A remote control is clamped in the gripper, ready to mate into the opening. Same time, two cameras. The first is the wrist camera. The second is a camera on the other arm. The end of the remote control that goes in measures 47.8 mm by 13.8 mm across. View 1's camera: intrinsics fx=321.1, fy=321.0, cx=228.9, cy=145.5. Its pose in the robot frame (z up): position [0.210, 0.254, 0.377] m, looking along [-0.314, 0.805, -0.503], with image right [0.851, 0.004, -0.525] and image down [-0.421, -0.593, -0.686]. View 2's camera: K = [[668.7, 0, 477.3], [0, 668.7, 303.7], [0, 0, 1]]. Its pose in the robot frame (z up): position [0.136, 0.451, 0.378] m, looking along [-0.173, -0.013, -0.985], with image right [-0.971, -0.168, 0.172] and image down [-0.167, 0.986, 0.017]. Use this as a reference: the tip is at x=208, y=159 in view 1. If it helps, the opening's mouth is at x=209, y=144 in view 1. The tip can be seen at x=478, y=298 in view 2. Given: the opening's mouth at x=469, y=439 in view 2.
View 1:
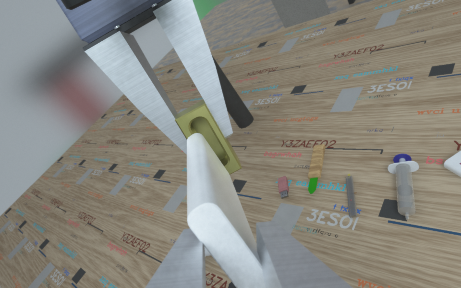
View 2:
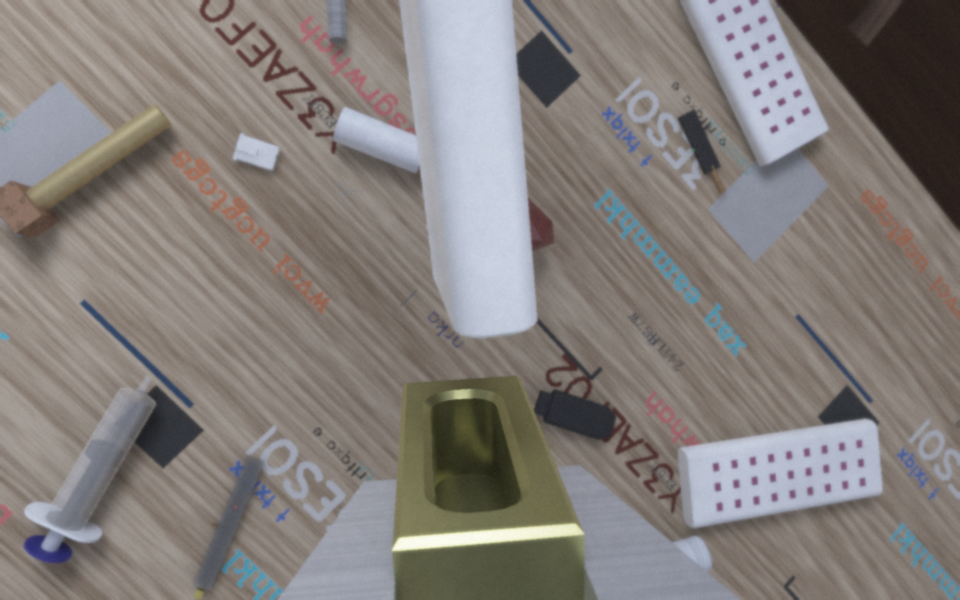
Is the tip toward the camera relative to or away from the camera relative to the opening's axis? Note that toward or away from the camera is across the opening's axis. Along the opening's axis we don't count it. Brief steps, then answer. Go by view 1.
View 1: tip at x=208, y=159, opening at x=209, y=144
View 2: tip at x=478, y=298, opening at x=469, y=439
Let g be the gap along the axis, d the offset away from view 1's camera, and s the offset to the right in view 1
s ≈ -1.6 mm
In view 1 it looks 11.9 mm out along the axis: 0.3 g + 0.95 d + 0.01 s = 11.9
In view 2 it looks 26.2 mm out along the axis: 0.9 g + 0.41 d + 0.17 s = 26.2
Solving: g = 27.7 mm, d = 3.8 mm
Answer: Away
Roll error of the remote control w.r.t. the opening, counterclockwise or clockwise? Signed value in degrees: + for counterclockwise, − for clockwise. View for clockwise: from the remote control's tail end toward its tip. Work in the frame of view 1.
4
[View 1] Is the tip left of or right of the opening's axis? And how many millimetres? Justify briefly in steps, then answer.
Tip at x=208, y=159, opening at x=209, y=144
Gap along the axis ≈ 27.8 mm
Pushed straight in, it lands at x=208, y=148
Its miss has a component of 1.9 px left
Scale that way ≈ 1.17 px/mm
Offset = 1.9 / 1.17 = 1.6 mm
Answer: Left, 1.6 mm
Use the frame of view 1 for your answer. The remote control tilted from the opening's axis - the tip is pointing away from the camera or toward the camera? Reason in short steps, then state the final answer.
Tip at x=208, y=159
50 mm back along its center line: x=214, y=182
If it were straight, that would be at x=210, y=186
The difference has a component of 3.6 px toward the camera
At about 1.46 px/mm, that's 3.6 / 1.46 = 2.5 mm
Its tail end leans asin(2.5 / 50) = 3° that way, so its tip points away from the camera
Answer: Away
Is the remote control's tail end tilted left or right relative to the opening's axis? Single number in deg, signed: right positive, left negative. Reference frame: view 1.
3
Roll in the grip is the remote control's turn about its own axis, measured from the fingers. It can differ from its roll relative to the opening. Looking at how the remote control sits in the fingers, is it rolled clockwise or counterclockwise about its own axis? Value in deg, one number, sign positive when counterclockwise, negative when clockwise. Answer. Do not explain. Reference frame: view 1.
29
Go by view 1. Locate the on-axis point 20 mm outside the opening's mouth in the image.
x=210, y=151
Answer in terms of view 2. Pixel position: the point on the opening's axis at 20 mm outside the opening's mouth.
x=465, y=342
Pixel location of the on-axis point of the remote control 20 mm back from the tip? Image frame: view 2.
x=467, y=193
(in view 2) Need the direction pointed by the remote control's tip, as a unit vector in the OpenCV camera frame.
[0.10, 0.95, 0.28]
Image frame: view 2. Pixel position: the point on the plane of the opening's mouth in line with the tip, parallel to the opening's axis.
x=483, y=431
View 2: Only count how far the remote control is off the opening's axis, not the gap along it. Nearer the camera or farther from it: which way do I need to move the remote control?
Nearer the camera.
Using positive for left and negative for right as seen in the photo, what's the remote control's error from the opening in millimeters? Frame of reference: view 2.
-2.9 mm
